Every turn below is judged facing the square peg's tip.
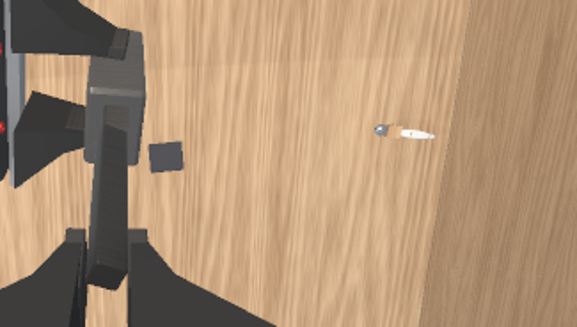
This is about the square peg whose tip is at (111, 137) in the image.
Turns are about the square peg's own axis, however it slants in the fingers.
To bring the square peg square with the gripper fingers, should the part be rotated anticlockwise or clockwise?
Clockwise
